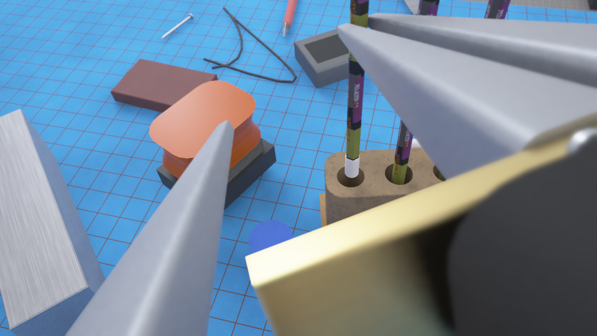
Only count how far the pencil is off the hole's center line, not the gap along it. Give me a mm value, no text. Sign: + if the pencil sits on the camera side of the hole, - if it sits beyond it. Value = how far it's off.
2
